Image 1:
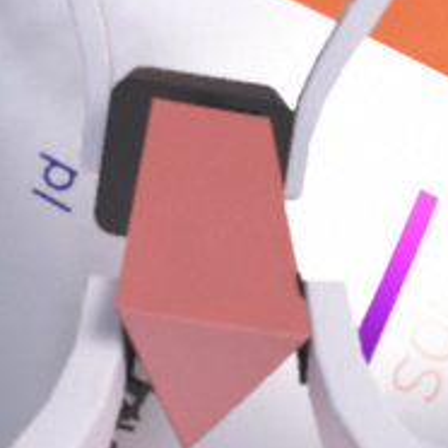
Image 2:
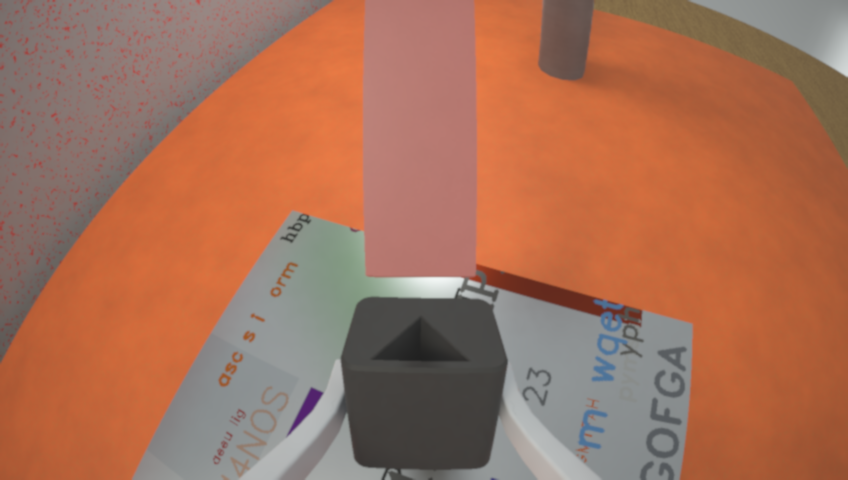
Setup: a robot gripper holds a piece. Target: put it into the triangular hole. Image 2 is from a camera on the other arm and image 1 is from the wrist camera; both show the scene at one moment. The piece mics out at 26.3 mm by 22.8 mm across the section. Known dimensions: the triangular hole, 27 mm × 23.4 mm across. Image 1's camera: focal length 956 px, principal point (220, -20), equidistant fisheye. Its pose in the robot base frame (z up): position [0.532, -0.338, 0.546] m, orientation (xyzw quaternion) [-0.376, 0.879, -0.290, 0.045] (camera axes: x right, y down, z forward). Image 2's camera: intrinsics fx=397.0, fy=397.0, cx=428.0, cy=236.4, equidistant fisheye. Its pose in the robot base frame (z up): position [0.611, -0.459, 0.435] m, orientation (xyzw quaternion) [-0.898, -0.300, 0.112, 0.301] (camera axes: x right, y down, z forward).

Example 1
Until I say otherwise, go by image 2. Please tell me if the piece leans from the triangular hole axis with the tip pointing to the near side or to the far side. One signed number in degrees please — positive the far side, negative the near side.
-11

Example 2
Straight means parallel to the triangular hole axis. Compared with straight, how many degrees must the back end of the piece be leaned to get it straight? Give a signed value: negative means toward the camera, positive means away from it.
-11°

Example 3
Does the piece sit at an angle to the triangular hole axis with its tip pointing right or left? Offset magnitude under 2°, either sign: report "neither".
neither

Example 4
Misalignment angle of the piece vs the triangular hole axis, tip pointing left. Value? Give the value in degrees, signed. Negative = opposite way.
-2

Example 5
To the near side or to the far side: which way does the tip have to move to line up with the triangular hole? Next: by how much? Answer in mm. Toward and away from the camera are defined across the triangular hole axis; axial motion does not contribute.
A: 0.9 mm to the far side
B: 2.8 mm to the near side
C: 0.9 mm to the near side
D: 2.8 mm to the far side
D

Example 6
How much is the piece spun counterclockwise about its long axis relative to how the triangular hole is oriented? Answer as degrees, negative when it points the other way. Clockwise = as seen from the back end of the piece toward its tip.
-2
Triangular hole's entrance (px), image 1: (203, 136)
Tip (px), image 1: (205, 139)
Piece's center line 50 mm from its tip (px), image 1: (204, 233)
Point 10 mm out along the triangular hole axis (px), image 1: (203, 141)
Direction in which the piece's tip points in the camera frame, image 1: [-0.01, -0.17, 0.98]
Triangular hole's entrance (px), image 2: (420, 344)
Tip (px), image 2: (421, 270)
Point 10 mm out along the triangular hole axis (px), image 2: (421, 315)
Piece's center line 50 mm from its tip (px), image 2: (420, 74)
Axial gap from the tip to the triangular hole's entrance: 25.1 mm
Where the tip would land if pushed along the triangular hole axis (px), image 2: (420, 349)
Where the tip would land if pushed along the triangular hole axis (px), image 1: (205, 125)
